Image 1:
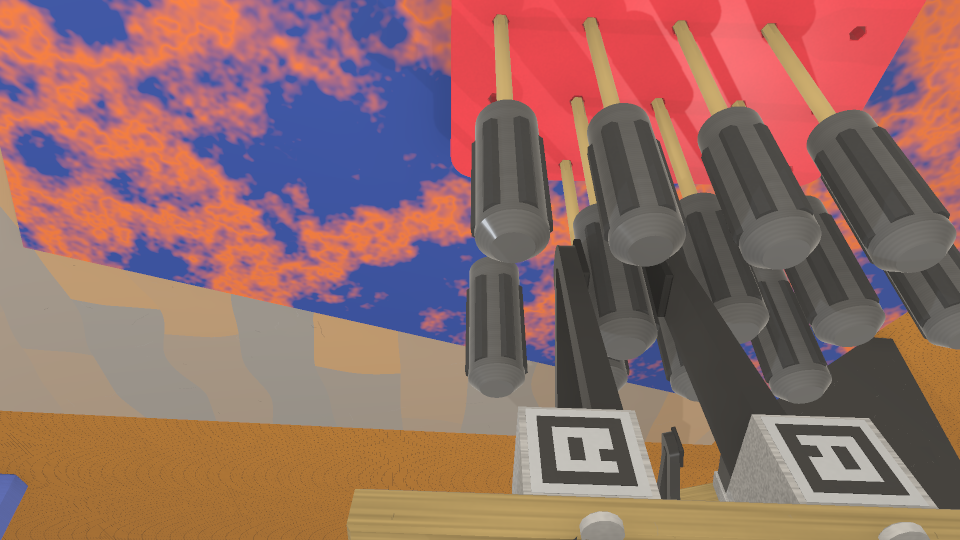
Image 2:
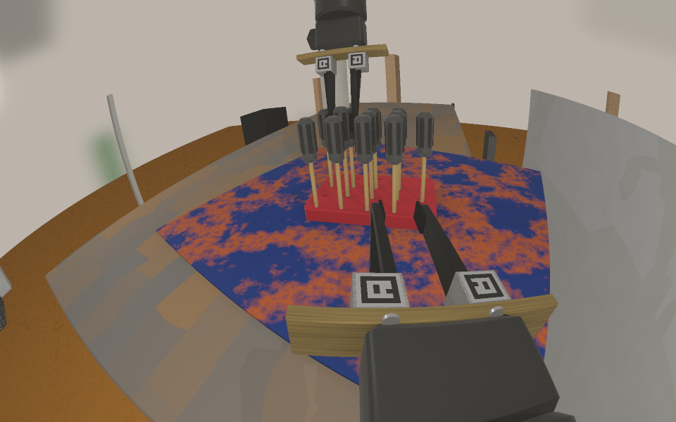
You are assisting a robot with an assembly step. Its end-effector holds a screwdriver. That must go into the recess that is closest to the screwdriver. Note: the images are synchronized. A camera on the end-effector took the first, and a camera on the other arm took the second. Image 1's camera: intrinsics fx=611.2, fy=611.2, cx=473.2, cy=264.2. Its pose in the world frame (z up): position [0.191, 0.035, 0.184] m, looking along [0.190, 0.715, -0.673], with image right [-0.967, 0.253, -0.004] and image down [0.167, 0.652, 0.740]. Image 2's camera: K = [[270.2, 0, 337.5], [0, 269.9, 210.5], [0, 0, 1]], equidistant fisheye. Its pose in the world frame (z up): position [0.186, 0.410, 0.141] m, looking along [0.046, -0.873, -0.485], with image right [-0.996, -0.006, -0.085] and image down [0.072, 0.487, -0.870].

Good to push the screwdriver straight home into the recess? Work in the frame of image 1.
Yes. It's lined up and straight, so slide it straight in.
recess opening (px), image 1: [577, 101]
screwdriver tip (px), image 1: [577, 101]
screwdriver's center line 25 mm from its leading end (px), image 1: [586, 149]
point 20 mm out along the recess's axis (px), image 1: [584, 139]
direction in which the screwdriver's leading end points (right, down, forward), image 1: [0.00, -0.74, 0.67]
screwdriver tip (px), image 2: [347, 196]
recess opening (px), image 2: [347, 196]
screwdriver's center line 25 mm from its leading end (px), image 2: [346, 174]
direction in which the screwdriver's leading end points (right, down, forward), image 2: [0.08, 0.87, 0.49]
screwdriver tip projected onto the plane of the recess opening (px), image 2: [347, 196]
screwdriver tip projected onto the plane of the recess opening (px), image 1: [577, 101]
